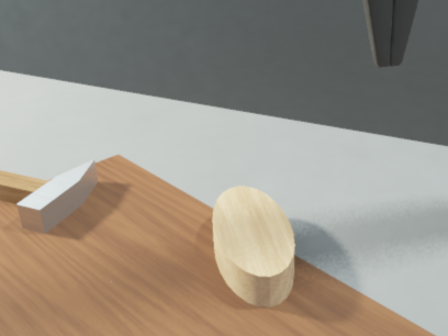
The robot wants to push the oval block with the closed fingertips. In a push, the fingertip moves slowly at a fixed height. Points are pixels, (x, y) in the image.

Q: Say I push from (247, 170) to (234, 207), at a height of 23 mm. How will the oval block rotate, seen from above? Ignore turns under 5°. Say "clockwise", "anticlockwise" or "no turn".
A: anticlockwise

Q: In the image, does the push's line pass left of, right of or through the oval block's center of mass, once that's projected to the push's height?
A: Left of it

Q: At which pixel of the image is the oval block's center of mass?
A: (252, 240)

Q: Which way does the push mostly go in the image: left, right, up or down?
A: down
